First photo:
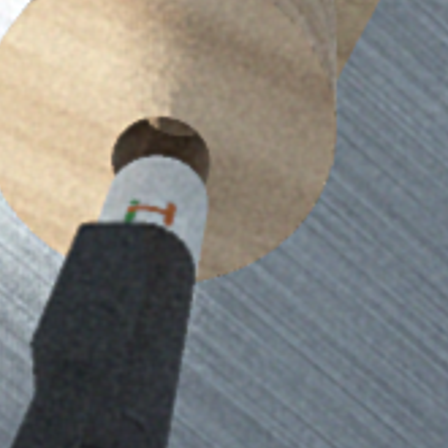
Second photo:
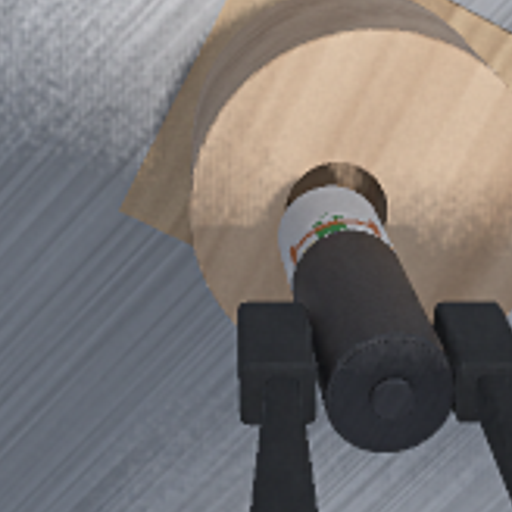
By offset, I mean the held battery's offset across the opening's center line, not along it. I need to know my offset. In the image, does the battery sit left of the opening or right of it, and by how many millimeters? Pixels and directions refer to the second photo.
Left of it, 2 mm
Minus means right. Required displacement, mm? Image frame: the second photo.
-2 mm
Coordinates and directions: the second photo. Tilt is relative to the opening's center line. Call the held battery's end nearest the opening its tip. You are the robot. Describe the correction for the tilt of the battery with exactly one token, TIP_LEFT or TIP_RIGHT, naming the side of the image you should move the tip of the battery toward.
TIP_RIGHT
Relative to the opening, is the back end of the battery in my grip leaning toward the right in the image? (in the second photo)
Yes
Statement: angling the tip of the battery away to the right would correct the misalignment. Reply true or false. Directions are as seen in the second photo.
true
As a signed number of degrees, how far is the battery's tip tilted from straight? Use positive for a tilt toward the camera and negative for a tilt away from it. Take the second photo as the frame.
+3°
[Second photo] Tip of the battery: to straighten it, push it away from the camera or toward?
Away
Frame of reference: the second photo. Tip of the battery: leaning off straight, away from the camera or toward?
Toward
